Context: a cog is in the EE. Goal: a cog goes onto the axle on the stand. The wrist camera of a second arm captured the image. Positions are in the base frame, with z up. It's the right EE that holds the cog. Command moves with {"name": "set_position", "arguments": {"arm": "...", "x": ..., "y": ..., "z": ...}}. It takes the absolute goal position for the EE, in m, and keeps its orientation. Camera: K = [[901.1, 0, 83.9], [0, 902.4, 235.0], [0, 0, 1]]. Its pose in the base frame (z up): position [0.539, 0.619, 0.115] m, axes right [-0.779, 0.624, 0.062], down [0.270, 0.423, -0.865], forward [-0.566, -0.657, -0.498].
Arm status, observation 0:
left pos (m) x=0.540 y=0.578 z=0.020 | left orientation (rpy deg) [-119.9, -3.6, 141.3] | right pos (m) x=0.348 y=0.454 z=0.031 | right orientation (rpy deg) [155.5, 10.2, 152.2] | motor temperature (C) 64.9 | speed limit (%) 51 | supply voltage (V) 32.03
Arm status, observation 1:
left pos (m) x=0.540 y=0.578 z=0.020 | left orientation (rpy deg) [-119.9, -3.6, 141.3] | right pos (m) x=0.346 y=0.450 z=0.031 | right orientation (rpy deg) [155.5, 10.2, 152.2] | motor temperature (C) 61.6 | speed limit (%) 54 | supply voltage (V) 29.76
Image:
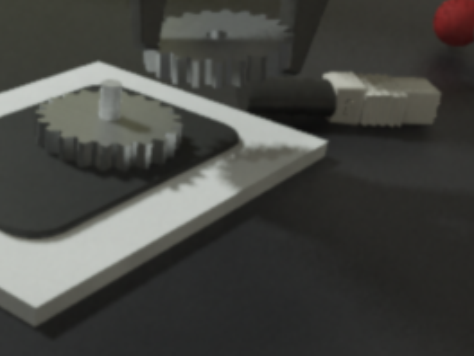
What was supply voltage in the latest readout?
29.76 V

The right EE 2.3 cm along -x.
{"name": "set_position", "arguments": {"arm": "right", "x": 0.323, "y": 0.450, "z": 0.031}}
